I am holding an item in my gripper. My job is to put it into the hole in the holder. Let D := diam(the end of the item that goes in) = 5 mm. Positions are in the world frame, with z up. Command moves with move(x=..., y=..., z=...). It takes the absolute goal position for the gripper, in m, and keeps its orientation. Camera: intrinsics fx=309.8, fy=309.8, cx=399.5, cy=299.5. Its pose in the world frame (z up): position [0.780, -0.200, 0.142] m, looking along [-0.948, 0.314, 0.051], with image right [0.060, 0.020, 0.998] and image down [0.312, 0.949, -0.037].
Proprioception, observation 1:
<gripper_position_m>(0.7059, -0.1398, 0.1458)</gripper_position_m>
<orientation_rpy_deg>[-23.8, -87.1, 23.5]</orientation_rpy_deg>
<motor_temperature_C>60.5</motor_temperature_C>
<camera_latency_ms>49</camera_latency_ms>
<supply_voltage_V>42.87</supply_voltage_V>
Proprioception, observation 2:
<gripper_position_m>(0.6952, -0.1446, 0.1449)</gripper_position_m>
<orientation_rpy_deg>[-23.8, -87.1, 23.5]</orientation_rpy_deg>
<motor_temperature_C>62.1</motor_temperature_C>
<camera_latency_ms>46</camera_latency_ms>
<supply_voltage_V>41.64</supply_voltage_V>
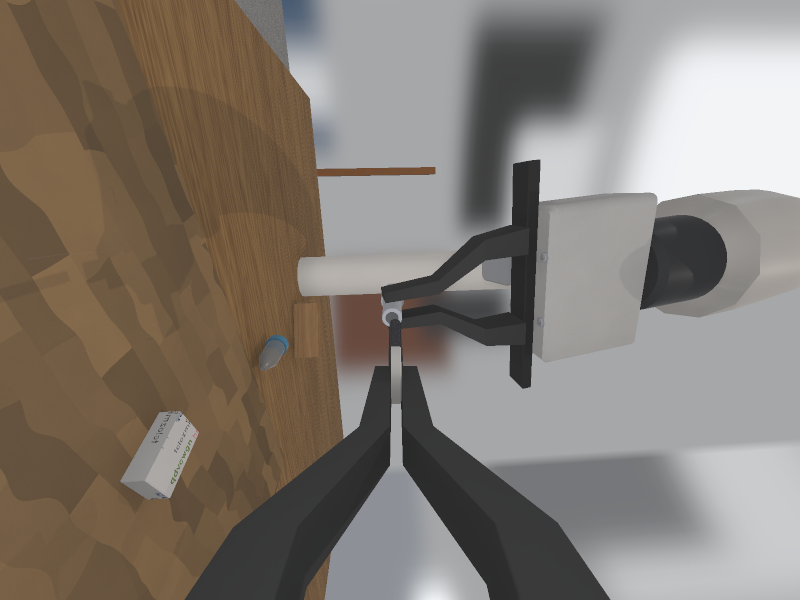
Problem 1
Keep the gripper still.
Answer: move(x=0.6952, y=-0.1446, z=0.1449)

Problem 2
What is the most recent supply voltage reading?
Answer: 41.64 V

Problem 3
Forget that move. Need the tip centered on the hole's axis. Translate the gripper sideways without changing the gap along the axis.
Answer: move(x=0.6951, y=-0.1442, z=0.1435)
